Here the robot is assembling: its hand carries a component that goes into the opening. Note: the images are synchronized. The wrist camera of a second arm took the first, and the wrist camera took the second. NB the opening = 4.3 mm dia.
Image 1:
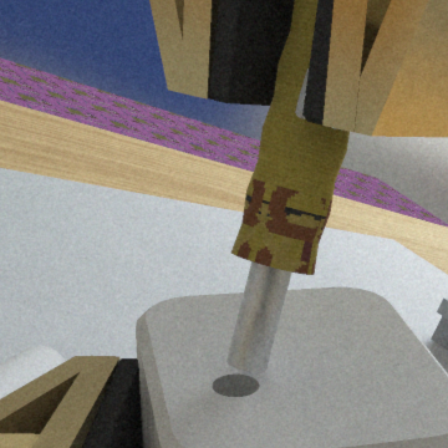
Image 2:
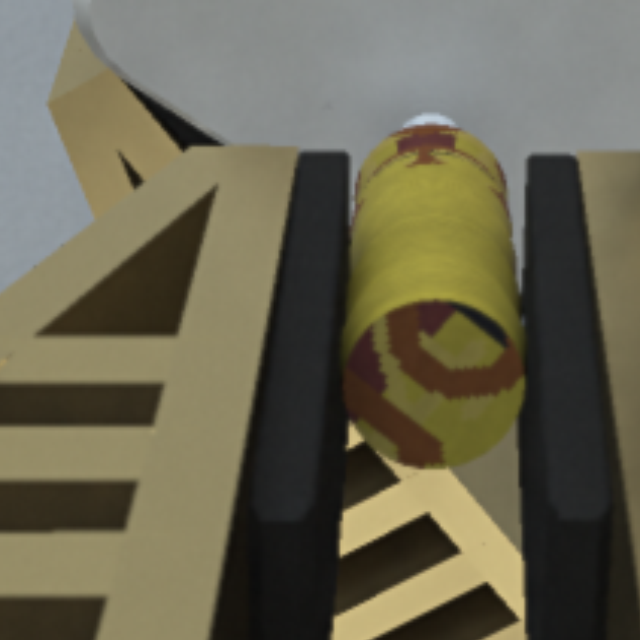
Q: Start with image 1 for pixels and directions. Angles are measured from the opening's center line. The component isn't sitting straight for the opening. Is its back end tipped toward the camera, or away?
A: Away

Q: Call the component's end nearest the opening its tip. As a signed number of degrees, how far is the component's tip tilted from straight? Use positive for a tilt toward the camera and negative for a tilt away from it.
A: +16.1°

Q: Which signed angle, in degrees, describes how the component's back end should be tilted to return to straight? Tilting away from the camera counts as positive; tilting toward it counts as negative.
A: -16.1°

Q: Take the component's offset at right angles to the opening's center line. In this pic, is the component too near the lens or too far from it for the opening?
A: Too far

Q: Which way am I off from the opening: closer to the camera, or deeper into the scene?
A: Deeper into the scene.

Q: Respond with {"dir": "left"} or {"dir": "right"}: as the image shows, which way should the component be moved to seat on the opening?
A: {"dir": "left"}

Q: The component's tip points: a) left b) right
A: a

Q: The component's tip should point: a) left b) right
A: b

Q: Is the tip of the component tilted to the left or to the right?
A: The tip is tilted to the left.
